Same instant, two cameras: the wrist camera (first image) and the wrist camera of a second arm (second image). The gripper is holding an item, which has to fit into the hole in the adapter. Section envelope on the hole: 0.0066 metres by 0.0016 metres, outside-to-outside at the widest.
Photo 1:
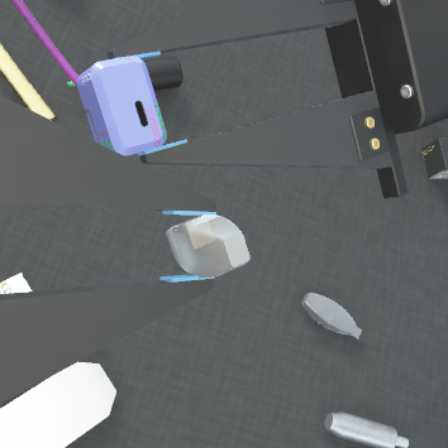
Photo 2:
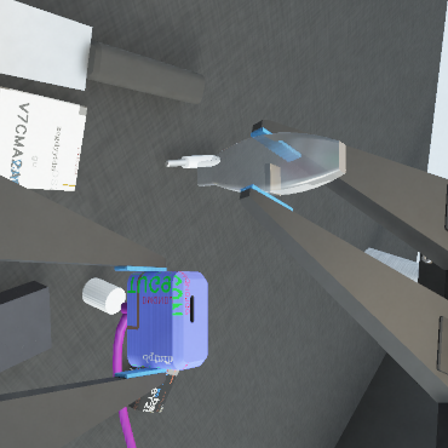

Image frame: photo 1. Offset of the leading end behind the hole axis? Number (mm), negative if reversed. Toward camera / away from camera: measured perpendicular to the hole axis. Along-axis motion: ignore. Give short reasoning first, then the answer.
Photo 1: leading end at (171, 241), hole at (141, 113)
Photo 2: leading end at (198, 174), hole at (192, 309)
Let g be the gap along the axis, d the offset away from photo 1's camera, and s the offset downward in photo 1
s ≈ 34.3 mm
In photo 1 it looks -6.9 mm out along the axis: 0.35 g + 0.89 d - 0.29 s = -6.9
In photo 2 it looks 0.9 mm out along the axis: 0.84 g - 0.54 d + 0.08 s = 0.9
Solving: g = 0.0 mm, d = 3.4 mm
So: 3.4
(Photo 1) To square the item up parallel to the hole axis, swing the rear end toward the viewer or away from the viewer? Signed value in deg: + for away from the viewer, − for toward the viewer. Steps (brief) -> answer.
If it were straight, the item would be seen about 22° from end-on
It's seen about 22° from end-on
Its rear end leans 22 - 22 = 0°
So: 0
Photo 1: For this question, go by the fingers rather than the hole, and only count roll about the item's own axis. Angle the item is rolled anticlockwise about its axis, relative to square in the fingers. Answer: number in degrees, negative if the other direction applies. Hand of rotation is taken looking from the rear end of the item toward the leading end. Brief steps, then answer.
Across its leading end, its midline runs from (167, 230) to (174, 251)
Square in the fingers, that would run from (171, 229) to (170, 252)
So it's rolled about 21° anticlockwise
So: 21
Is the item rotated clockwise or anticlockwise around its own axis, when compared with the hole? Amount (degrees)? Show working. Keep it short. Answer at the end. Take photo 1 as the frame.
Across its leading end, its midline runs from (167, 230) to (174, 251)
Matched to the hole, that would run from (167, 230) to (174, 252)
So it's rolled about 1° anticlockwise
So: 1 degree anticlockwise
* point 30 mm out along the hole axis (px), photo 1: (187, 95)
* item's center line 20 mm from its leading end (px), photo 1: (202, 245)
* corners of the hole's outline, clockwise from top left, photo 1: (134, 102), (140, 100), (148, 125), (142, 126)
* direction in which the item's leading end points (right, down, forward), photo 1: [-0.55, 0.00, 0.83]
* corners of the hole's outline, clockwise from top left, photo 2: (190, 296), (194, 296), (194, 321), (190, 322)
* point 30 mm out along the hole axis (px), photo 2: (303, 311)
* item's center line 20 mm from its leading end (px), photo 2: (269, 165)
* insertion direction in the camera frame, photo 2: [-0.88, 0.00, 0.47]
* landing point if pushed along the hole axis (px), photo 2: (198, 174)
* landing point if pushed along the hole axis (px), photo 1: (170, 241)
